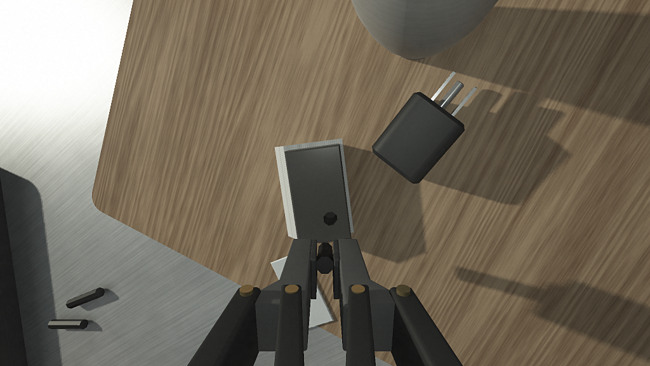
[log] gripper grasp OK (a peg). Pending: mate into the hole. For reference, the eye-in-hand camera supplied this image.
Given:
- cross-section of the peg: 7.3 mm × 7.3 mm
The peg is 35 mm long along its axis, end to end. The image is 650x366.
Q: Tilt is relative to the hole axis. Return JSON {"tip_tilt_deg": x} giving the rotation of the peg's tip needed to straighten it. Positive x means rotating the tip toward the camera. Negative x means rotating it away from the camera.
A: {"tip_tilt_deg": 8.6}
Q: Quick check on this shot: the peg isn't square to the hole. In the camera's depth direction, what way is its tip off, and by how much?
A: Away from the camera, 8.6°
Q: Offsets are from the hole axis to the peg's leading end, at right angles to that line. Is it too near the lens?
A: No
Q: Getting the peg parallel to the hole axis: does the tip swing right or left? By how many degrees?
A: Left, 0.2 degrees
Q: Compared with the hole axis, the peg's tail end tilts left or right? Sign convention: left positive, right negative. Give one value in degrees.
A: +0.2
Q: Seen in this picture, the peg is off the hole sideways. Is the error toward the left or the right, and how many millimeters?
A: Toward the left, 3.3 mm
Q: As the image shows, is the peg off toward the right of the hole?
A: No
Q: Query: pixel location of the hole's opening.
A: (330, 218)
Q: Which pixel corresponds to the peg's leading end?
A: (325, 249)
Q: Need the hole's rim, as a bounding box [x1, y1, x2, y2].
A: [323, 211, 337, 225]
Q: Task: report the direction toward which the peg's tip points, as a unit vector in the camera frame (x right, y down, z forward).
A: [0.01, 0.01, 1.00]
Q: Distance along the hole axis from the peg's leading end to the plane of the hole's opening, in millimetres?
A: Hard to tell from nearly end-on: probably 0 to 19 mm. A look from the side would settle it.
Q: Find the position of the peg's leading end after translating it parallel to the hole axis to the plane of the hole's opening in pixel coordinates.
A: (325, 242)
